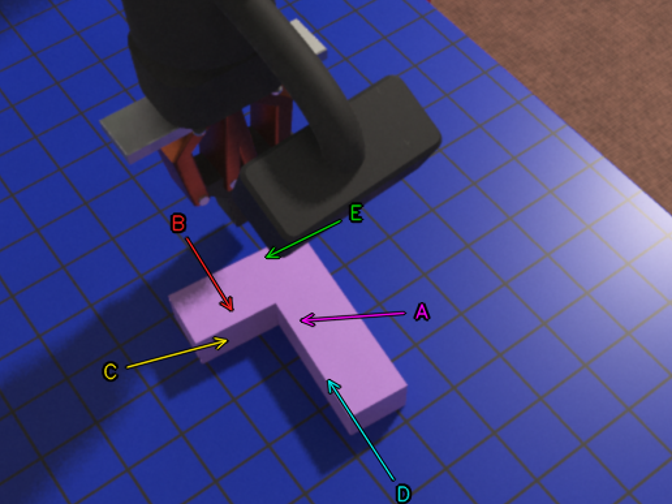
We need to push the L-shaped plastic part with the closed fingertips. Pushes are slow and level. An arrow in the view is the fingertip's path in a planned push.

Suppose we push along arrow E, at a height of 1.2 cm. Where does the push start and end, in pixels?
From (340, 220) to (267, 257)

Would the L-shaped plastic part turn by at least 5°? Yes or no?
Yes
